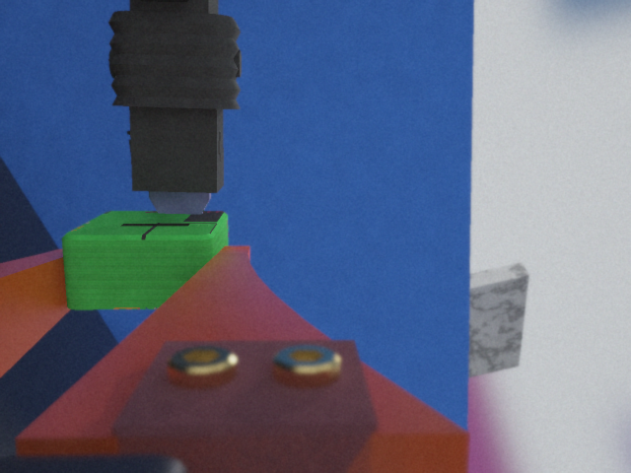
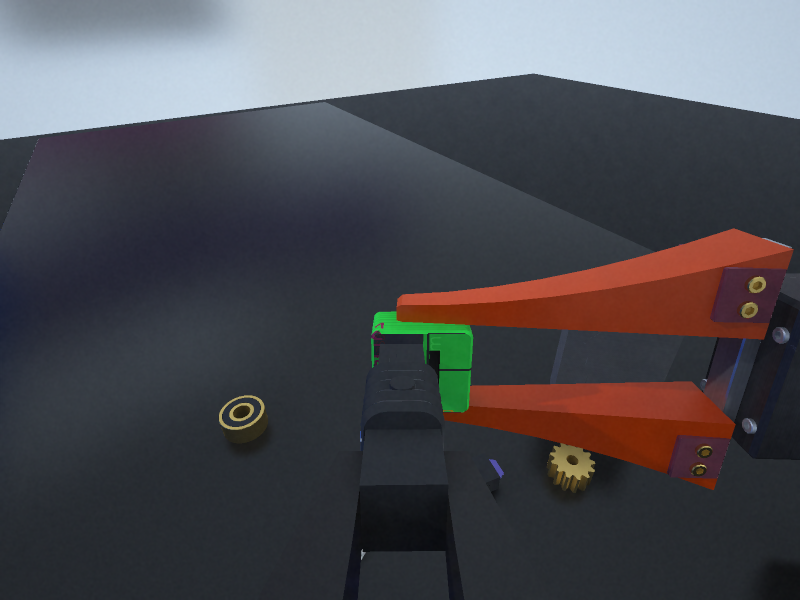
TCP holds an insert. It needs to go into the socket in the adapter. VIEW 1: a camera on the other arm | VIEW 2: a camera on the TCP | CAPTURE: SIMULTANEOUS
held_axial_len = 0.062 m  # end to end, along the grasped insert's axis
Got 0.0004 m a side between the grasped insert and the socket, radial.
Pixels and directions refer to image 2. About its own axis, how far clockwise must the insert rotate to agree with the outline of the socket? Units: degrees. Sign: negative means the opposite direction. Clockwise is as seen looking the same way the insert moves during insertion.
0
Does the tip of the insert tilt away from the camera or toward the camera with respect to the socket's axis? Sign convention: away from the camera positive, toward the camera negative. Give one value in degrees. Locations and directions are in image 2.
1
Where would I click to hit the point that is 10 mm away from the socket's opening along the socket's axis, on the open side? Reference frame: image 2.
(436, 387)
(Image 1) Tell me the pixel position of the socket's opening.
(155, 224)
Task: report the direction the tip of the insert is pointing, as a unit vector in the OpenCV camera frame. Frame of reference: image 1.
[-0.03, 0.98, 0.22]
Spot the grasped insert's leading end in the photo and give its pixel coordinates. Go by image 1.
(180, 213)
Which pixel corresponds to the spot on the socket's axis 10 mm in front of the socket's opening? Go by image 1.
(153, 181)
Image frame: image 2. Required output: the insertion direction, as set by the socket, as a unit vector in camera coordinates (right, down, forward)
[0.00, -0.36, 0.93]
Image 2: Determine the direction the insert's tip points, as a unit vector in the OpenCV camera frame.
[-0.01, -0.34, 0.94]
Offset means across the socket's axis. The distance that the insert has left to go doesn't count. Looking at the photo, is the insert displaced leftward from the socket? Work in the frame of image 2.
Yes
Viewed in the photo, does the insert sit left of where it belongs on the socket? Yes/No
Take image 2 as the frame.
Yes
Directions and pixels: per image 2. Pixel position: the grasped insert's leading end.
(401, 362)
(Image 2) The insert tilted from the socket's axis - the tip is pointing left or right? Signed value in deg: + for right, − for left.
-1
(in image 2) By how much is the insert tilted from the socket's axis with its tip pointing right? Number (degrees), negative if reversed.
-1
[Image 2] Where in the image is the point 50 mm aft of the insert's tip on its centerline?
(403, 474)
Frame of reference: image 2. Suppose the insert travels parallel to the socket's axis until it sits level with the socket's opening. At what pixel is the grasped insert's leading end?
(401, 360)
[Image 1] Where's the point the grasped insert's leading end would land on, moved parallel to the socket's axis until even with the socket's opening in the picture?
(180, 216)
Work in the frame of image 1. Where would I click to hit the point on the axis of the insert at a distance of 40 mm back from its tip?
(177, 42)
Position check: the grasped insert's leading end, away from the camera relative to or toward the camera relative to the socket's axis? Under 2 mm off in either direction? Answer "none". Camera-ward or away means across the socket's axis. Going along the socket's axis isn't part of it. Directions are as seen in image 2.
Toward
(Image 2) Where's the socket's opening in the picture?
(434, 370)
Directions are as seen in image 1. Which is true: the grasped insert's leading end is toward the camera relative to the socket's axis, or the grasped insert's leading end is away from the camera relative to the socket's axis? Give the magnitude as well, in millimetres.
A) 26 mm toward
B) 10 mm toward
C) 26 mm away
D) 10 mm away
D
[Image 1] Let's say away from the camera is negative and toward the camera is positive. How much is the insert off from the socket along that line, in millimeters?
-10 mm
